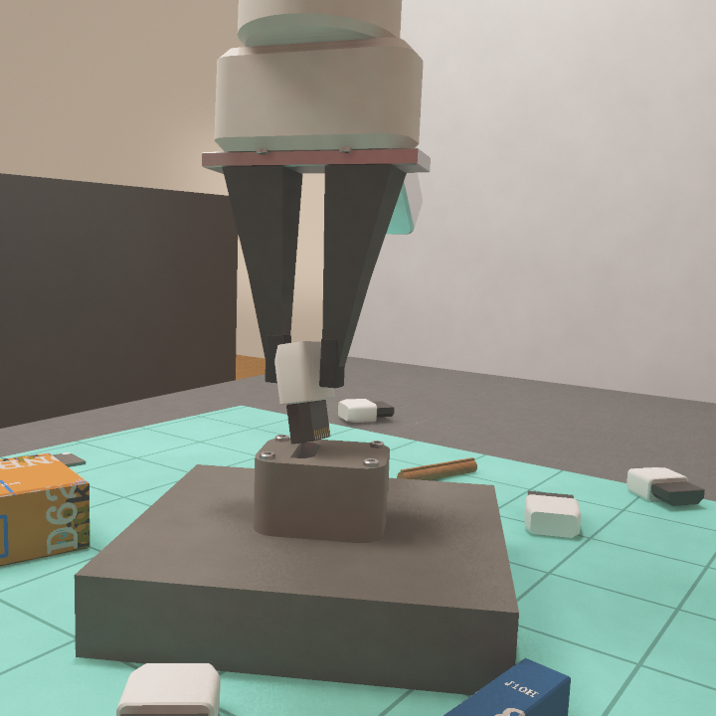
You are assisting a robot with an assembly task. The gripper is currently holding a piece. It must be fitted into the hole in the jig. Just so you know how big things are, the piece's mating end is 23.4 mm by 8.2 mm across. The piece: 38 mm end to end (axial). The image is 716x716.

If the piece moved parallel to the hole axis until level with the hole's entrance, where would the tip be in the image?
(312, 450)
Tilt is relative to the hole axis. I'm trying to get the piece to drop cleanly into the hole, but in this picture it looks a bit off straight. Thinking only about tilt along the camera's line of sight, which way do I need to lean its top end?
Toward the camera
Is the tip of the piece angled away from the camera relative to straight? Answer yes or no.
no
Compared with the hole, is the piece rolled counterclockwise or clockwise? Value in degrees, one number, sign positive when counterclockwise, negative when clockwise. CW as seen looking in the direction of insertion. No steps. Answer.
-14
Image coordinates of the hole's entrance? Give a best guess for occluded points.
(306, 450)
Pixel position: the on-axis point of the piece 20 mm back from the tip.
(306, 389)
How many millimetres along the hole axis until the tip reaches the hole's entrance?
4.2 mm
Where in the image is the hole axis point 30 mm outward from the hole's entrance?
(309, 375)
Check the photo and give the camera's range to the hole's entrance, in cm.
32.0 cm
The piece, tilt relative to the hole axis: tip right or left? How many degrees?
9° right
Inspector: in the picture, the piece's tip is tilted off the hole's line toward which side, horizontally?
Right
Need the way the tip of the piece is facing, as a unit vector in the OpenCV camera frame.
[0.13, 0.99, -0.04]
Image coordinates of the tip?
(313, 440)
